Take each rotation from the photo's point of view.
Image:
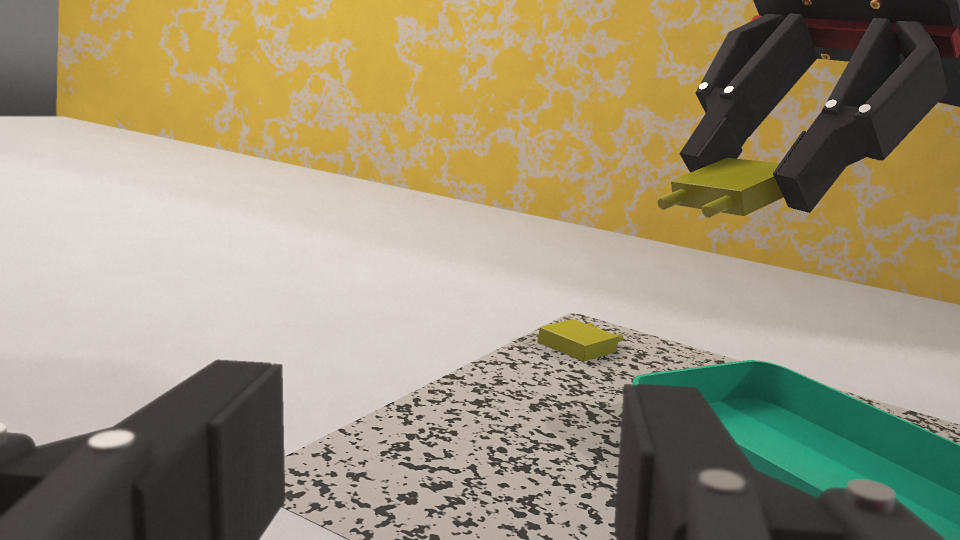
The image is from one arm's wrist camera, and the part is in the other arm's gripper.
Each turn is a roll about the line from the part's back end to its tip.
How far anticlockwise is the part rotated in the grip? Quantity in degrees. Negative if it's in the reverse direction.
6
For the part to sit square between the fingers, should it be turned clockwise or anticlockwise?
Clockwise
